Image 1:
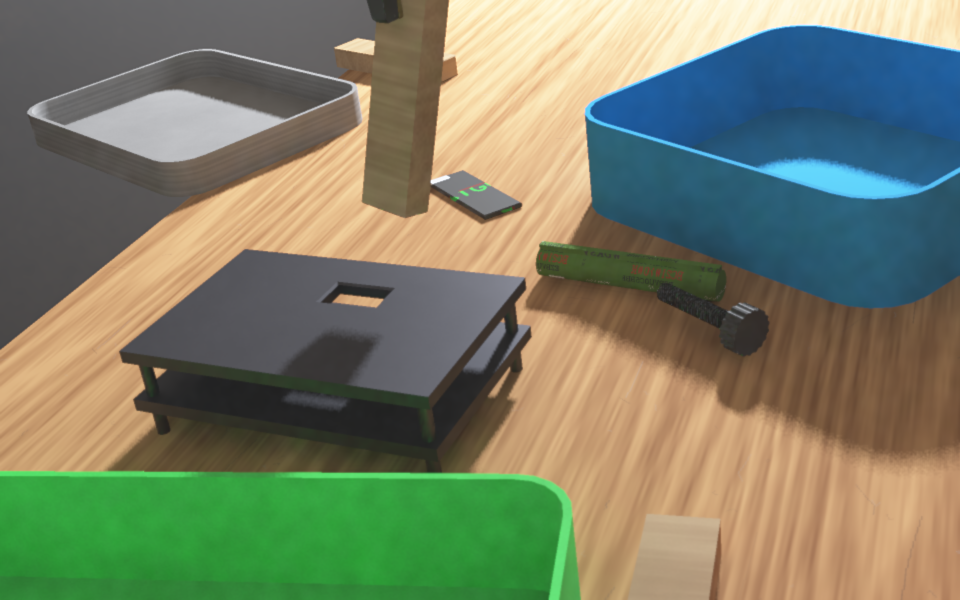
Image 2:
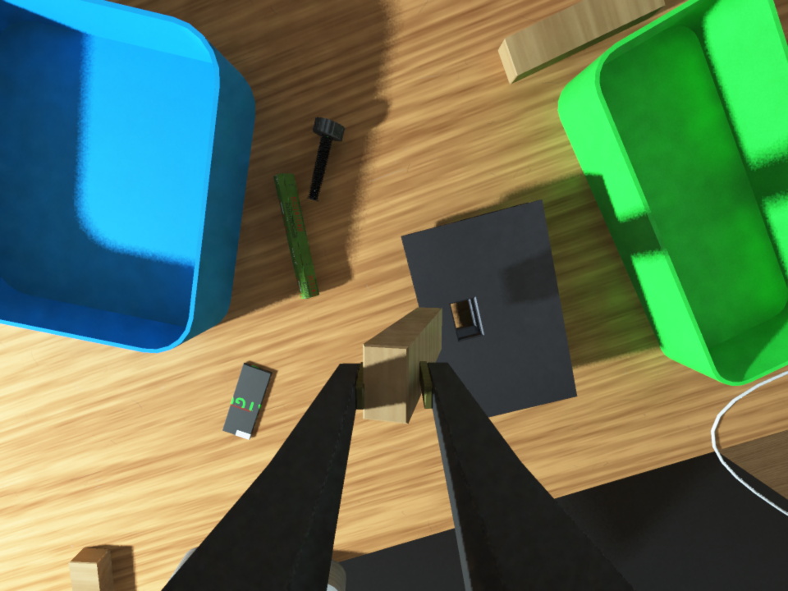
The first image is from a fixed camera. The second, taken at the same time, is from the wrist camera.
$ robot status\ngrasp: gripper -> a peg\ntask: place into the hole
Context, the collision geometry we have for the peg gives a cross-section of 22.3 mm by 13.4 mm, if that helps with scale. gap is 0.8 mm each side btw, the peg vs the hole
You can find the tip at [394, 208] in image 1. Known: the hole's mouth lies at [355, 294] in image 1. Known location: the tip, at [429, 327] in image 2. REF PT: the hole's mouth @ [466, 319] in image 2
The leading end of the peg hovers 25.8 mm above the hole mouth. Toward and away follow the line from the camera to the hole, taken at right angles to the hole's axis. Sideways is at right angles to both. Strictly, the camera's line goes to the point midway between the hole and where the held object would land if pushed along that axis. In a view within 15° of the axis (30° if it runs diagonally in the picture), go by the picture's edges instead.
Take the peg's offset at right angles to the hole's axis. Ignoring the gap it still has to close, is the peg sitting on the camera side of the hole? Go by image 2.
Yes

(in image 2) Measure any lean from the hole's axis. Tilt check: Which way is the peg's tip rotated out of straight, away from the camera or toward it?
The tip is rotated 12.0° away from the camera.

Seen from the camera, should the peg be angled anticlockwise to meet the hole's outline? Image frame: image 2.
Yes

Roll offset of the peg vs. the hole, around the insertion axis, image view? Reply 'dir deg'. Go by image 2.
cw 14.2
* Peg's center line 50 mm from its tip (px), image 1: [406, 79]
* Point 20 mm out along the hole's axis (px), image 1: [347, 248]
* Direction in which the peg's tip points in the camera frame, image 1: [-0.11, 0.92, 0.36]
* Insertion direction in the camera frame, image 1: [0.11, 0.87, 0.47]
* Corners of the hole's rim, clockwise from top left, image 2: [450, 304], [474, 298], [482, 334], [459, 340]
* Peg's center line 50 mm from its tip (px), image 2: [413, 348]
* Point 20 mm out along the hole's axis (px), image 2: [474, 328]
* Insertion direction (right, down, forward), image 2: [0.00, -0.18, 0.98]
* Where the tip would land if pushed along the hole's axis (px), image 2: [425, 316]
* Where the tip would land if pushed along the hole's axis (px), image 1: [404, 267]
